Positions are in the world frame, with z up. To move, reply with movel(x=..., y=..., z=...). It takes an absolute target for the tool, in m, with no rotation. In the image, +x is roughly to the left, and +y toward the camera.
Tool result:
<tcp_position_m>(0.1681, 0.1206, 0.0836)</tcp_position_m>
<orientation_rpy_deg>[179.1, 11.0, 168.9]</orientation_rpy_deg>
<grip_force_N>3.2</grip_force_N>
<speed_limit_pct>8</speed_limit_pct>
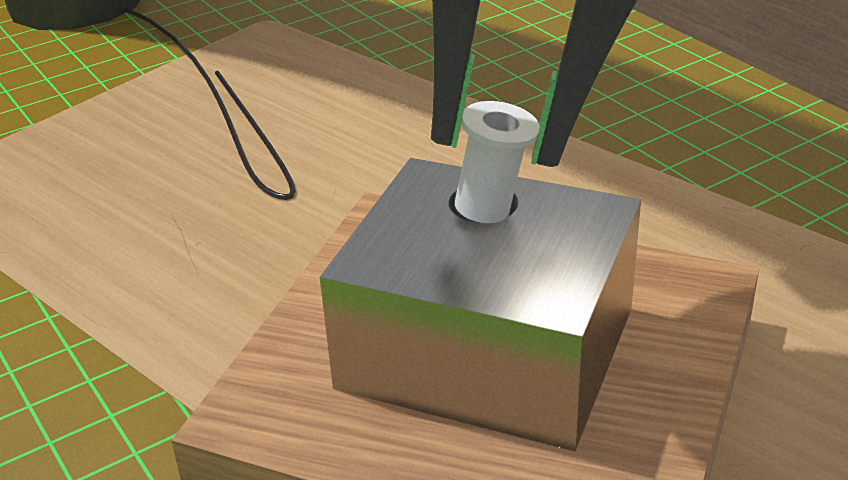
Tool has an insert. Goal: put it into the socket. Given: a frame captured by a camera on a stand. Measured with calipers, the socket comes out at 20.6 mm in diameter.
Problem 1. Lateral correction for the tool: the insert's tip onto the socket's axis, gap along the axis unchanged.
movel(x=0.1673, y=0.1160, z=0.0836)
